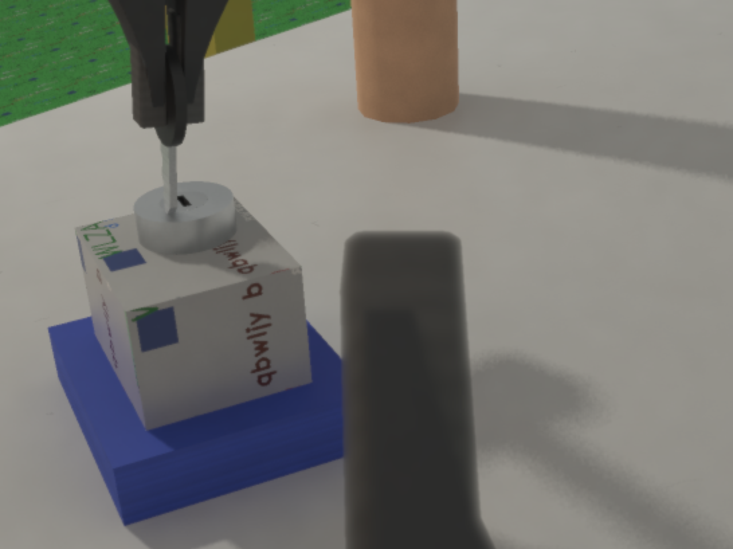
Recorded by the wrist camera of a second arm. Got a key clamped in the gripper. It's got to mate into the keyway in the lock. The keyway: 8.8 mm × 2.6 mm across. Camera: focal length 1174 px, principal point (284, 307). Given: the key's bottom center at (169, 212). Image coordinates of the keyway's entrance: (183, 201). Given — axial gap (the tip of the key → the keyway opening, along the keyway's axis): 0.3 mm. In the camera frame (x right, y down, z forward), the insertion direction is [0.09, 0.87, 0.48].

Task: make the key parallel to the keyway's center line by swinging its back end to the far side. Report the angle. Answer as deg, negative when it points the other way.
-1
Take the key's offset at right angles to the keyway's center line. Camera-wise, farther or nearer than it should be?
Nearer
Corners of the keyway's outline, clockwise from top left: (175, 197), (183, 195), (192, 205), (183, 207)
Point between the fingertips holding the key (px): (168, 120)
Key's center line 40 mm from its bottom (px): (166, 76)
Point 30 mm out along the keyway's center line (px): (169, 104)
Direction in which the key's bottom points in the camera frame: [-0.02, 0.89, 0.45]
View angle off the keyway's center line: 67°
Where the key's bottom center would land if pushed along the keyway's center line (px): (170, 212)
